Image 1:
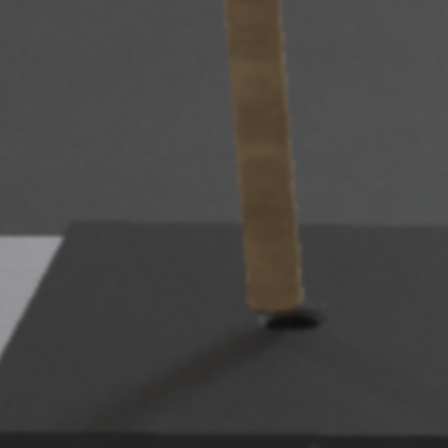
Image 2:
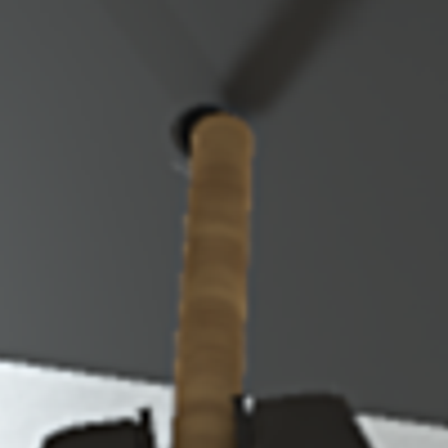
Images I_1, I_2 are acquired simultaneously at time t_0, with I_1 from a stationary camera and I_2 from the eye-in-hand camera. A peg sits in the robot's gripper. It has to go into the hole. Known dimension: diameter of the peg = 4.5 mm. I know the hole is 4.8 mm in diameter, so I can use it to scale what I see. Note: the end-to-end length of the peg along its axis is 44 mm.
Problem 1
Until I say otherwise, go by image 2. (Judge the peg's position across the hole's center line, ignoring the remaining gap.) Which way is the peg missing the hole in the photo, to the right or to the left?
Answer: It's missing it to the right.
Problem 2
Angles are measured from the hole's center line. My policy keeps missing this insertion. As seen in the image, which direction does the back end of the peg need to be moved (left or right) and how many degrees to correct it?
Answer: Left, 3 degrees
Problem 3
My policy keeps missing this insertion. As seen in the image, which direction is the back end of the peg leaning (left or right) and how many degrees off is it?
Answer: Right, 3 degrees
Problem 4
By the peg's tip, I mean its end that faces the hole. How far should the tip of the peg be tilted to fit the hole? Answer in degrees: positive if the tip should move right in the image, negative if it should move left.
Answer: +3°
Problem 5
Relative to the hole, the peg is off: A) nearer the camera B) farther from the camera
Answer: A
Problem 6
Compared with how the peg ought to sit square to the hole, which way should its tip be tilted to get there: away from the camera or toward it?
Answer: Toward it
